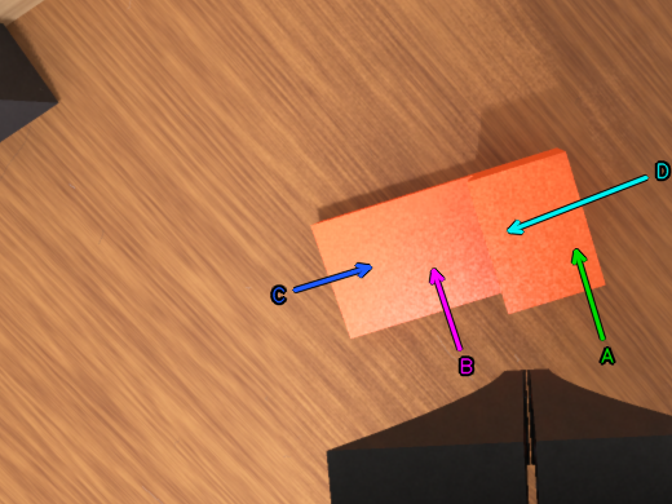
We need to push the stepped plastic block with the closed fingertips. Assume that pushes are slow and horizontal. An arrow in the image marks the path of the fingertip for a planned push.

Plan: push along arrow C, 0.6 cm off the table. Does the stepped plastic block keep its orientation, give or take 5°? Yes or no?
Yes

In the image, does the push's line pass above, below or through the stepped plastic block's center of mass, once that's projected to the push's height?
Through it

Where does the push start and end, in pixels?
From (295, 290) to (368, 267)
